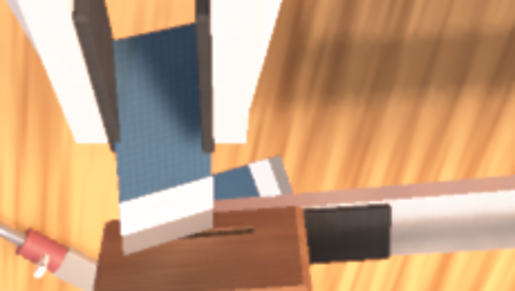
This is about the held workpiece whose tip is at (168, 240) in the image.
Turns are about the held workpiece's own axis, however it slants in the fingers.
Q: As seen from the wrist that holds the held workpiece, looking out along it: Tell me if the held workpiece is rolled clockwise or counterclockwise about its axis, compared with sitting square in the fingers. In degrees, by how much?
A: Counterclockwise, 30°
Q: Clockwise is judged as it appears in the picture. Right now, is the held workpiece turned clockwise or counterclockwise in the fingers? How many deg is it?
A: Counterclockwise, 30°
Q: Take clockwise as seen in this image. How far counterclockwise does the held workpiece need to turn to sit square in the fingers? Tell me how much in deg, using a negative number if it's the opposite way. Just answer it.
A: -30
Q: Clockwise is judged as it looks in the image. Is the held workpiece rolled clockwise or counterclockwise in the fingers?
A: Counterclockwise
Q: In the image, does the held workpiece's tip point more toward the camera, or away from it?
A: Away
